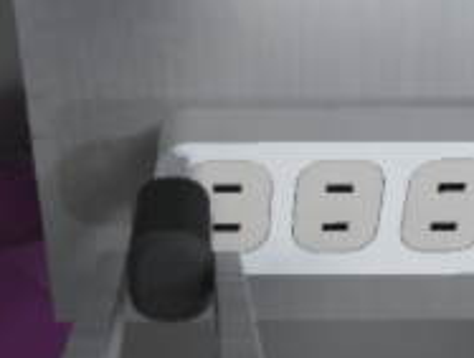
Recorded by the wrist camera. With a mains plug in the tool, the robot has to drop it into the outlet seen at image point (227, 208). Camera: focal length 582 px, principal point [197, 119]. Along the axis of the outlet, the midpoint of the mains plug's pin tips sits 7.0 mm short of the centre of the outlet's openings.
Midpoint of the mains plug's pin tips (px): [176, 179]
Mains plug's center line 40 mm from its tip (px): [169, 284]
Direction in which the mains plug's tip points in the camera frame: [0.00, -0.41, 0.91]
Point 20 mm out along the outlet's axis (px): [231, 253]
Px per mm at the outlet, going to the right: 3.6
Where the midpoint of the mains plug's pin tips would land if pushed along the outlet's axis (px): [177, 166]
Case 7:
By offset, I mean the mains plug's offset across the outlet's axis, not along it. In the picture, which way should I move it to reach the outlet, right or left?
right
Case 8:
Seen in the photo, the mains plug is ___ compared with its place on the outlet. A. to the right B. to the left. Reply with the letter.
B
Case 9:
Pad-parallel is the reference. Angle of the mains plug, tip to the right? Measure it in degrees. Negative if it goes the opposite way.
0.0
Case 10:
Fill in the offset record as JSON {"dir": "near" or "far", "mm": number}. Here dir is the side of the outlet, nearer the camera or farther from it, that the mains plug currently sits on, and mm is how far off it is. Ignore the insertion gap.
{"dir": "near", "mm": 14}
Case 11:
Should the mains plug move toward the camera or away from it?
away
